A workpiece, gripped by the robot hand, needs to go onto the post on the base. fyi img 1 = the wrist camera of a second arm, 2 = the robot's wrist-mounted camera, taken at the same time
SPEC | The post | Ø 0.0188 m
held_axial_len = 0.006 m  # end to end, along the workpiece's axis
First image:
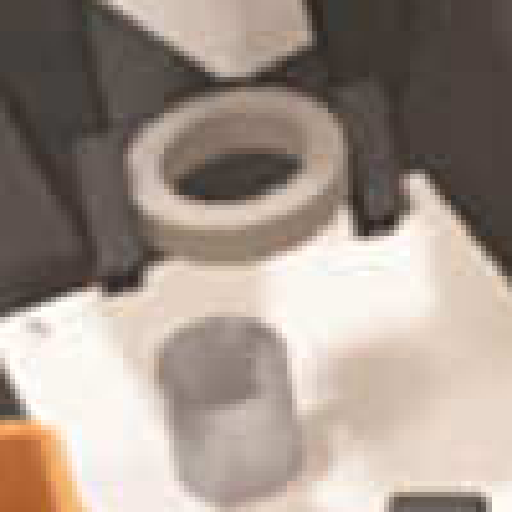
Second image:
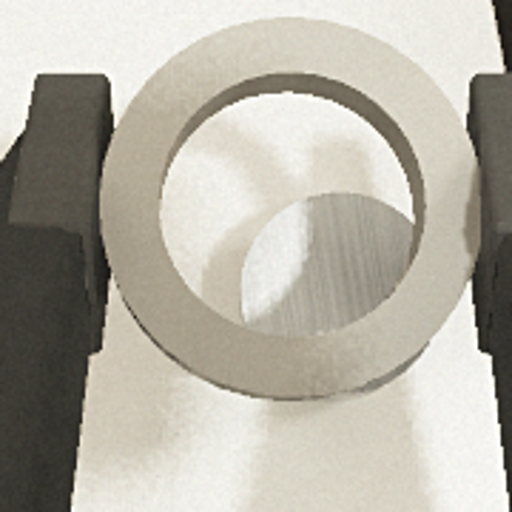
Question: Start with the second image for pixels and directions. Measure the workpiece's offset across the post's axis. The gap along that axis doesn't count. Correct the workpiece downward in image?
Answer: Yes
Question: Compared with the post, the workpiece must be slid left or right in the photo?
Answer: Right
